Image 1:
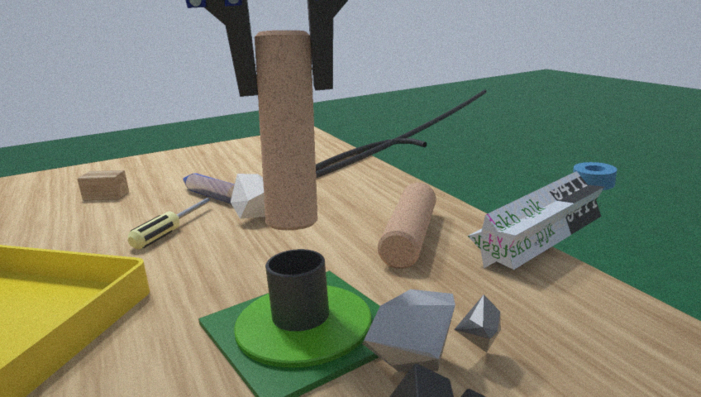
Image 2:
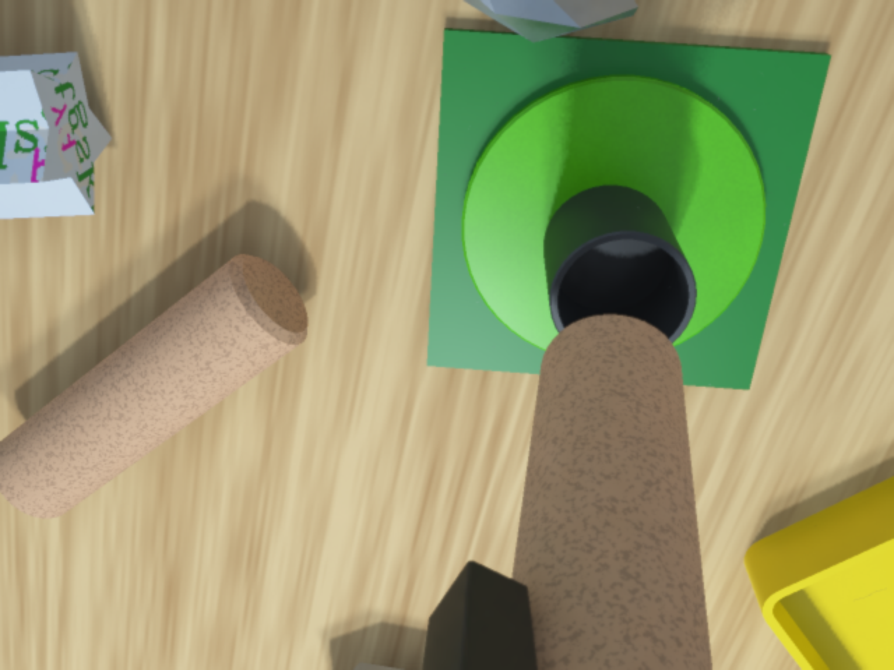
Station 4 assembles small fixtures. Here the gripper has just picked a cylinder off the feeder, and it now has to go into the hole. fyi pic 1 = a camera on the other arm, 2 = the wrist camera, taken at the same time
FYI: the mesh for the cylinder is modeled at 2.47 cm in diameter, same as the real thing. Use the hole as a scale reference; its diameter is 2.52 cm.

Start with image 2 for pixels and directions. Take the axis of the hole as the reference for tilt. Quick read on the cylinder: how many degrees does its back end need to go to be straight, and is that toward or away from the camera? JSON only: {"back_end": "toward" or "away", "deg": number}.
{"back_end": "toward", "deg": 3}

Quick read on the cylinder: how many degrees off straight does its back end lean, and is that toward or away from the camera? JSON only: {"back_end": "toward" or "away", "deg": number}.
{"back_end": "away", "deg": 3}

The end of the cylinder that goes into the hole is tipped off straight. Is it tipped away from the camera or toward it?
toward

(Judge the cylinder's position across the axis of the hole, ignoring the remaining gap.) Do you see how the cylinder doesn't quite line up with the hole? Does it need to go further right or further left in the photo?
It needs to go further right.

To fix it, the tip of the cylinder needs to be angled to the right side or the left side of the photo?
It needs to be angled to the left side.

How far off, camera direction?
5 mm too far from the camera.

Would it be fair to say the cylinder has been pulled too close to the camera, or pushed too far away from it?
pushed
